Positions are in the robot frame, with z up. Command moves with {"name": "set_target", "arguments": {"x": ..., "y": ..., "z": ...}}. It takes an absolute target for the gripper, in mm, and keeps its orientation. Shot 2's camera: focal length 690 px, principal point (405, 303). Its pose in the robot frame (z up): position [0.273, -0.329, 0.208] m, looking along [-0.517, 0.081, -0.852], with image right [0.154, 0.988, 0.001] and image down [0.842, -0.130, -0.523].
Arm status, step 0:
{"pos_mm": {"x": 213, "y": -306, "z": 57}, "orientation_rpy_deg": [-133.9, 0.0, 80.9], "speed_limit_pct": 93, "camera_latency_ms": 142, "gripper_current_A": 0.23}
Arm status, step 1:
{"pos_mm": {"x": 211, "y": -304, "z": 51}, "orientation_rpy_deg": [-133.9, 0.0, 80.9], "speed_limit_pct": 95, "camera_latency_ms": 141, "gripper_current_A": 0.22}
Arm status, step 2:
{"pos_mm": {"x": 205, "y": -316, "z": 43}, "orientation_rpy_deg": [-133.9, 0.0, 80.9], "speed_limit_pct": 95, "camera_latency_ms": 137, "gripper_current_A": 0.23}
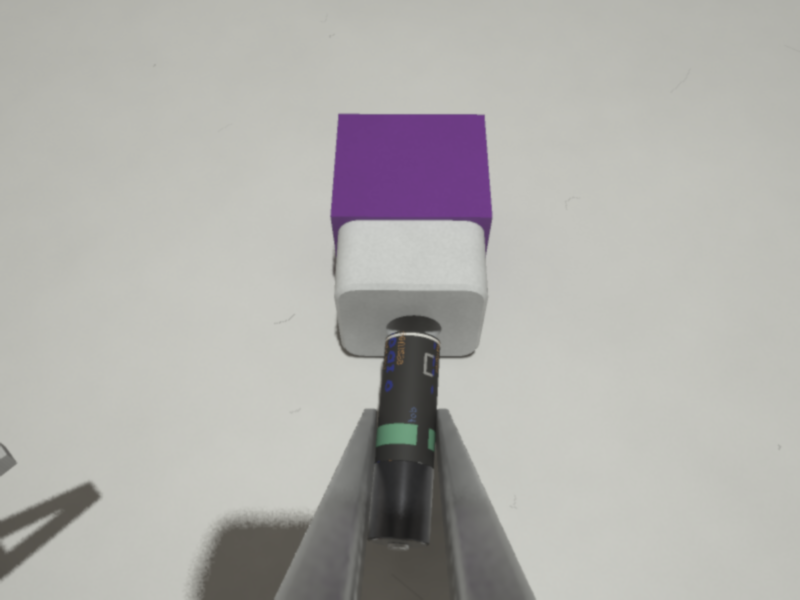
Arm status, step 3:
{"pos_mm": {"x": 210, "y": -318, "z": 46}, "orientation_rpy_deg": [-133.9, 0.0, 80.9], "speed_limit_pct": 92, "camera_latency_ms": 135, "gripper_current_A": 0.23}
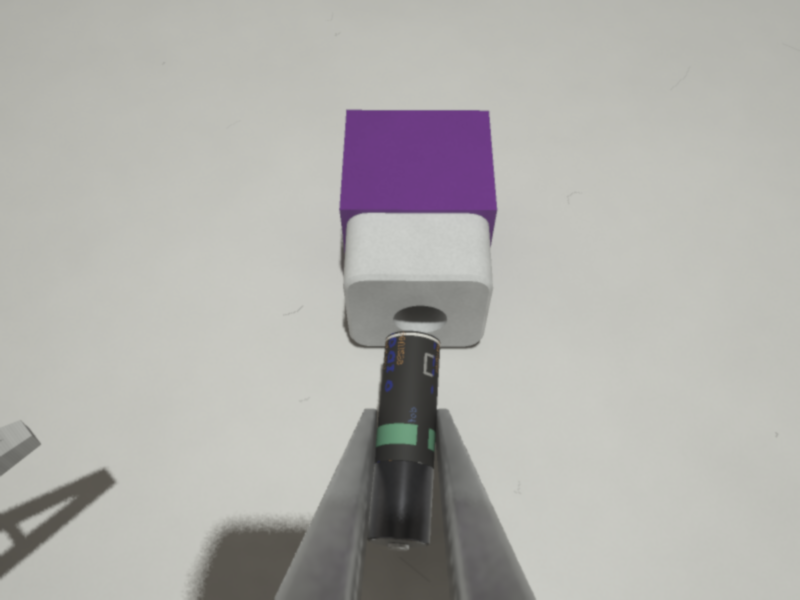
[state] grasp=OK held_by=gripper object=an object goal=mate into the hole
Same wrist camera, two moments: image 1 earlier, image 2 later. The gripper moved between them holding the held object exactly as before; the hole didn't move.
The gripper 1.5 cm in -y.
{"name": "set_target", "arguments": {"x": 210, "y": -333, "z": 46}}
